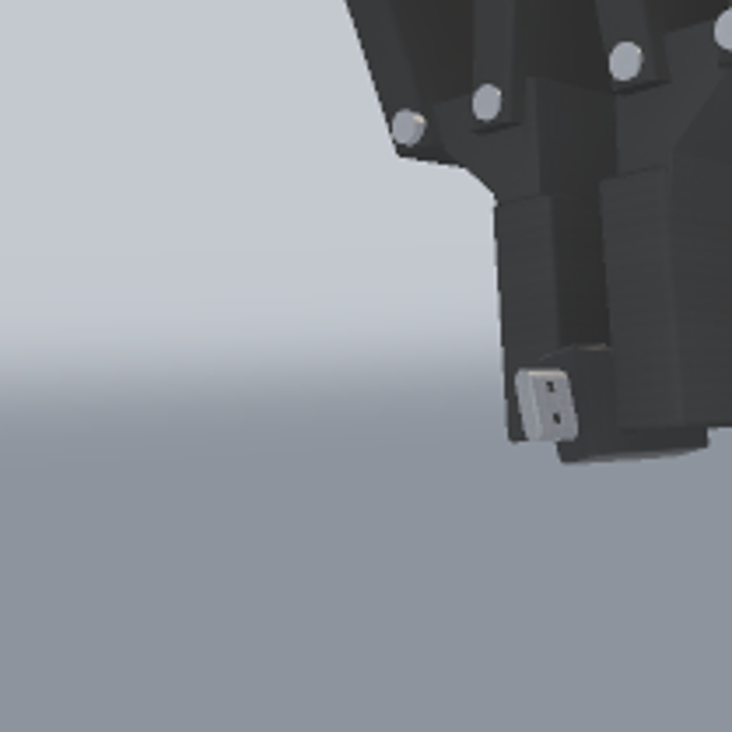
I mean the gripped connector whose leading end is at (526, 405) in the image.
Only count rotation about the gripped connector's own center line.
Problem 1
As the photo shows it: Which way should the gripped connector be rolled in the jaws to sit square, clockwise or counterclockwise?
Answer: clockwise
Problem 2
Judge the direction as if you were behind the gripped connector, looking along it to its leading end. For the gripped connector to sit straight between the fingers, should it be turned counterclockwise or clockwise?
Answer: counterclockwise
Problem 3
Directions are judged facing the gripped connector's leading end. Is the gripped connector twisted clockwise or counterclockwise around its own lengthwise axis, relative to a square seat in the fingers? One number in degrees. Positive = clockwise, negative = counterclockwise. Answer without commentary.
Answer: -10
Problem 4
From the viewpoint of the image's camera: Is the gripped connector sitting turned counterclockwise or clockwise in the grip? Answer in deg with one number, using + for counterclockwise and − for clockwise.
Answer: 10
